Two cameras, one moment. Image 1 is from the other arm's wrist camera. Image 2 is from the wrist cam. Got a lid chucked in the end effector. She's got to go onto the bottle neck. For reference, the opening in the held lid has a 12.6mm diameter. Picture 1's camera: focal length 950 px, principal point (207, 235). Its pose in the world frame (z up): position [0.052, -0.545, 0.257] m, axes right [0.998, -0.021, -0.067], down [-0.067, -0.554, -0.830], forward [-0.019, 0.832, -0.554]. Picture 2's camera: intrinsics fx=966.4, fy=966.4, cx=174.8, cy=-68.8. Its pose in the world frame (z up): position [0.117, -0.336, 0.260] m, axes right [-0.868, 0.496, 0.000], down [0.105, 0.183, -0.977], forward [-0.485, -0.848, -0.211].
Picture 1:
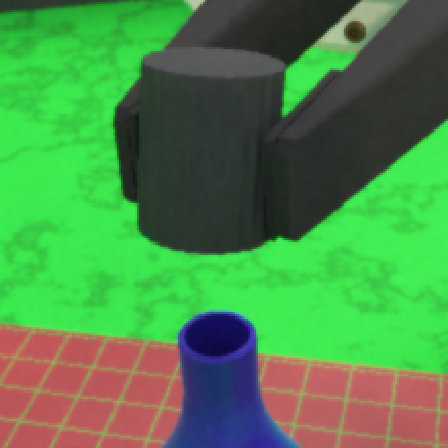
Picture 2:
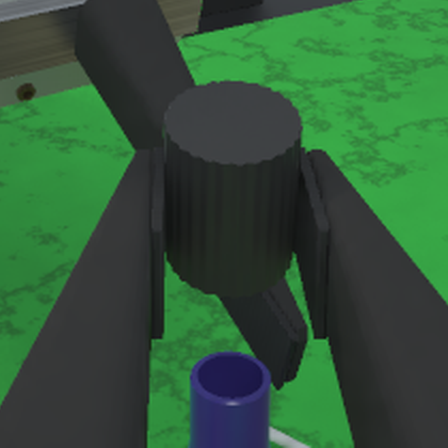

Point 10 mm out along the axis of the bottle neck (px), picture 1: (212, 279)
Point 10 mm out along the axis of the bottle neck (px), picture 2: (231, 313)

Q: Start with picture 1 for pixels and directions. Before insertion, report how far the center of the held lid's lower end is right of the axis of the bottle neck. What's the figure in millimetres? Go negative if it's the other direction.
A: 0
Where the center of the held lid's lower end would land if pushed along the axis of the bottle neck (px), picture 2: (227, 369)
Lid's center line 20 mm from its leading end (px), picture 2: (232, 133)
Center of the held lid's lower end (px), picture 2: (228, 248)
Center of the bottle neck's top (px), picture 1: (217, 334)

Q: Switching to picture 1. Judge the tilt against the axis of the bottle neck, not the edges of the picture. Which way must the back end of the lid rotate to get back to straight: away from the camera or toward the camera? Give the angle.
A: Toward the camera, 12°

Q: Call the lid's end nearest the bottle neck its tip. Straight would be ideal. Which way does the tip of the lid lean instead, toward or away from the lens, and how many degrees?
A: Toward the lens, 12°
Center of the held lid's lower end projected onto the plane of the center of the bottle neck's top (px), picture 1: (214, 341)
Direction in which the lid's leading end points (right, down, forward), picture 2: [0.00, 0.90, 0.44]
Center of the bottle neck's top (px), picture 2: (230, 375)

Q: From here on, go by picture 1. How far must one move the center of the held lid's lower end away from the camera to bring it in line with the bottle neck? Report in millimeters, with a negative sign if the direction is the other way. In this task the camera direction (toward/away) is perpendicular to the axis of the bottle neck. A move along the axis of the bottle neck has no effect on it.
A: 1

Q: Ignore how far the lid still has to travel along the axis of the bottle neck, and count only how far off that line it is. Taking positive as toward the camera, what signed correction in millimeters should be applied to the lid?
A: -1 mm
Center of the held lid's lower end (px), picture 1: (205, 228)

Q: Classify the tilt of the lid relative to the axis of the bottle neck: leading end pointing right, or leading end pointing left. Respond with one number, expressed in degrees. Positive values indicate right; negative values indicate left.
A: -7
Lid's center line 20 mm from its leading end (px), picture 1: (213, 79)
